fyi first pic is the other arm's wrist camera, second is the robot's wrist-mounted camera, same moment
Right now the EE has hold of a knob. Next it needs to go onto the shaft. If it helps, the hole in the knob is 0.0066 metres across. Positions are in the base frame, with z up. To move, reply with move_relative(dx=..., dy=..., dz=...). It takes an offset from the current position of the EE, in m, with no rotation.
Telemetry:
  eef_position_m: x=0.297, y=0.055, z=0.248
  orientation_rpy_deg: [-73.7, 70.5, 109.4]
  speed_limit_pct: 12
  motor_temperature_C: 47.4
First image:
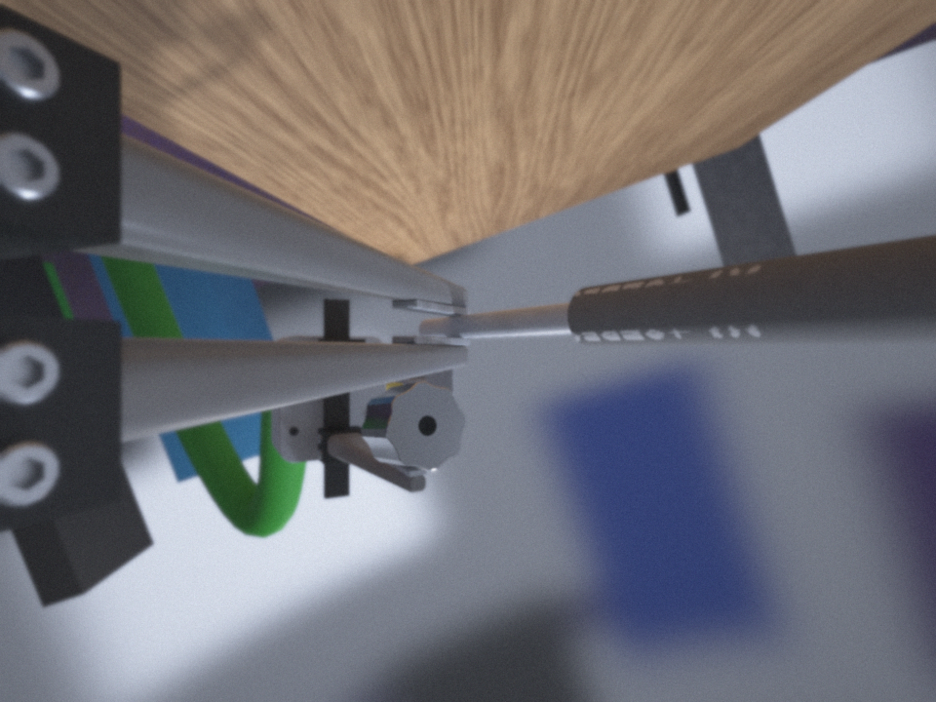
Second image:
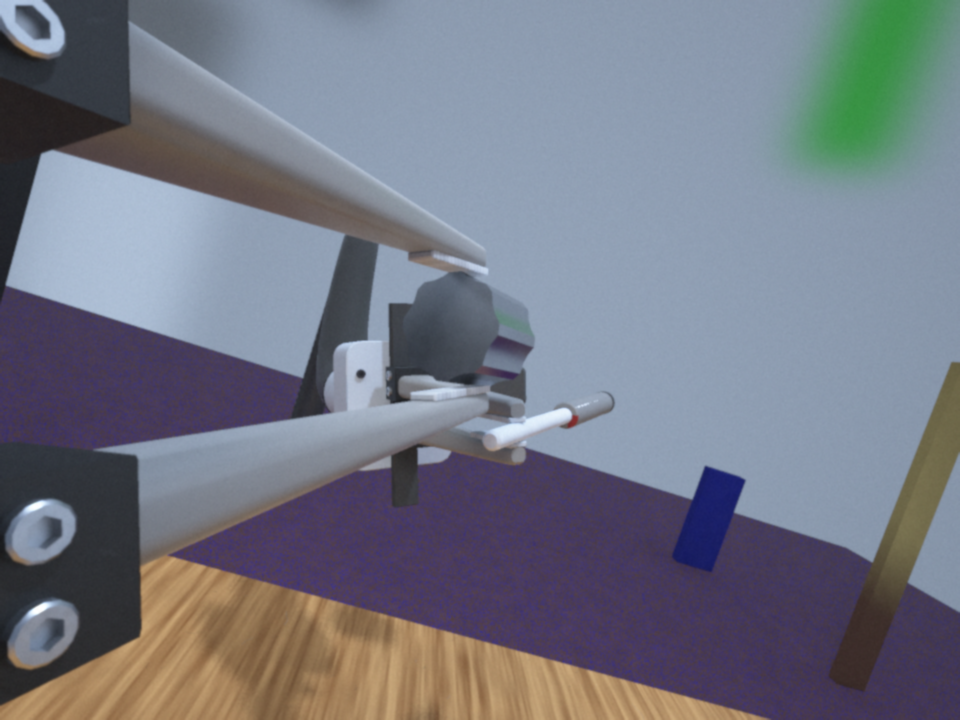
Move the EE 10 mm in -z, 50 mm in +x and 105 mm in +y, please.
move_relative(dx=0.050, dy=0.105, dz=-0.010)
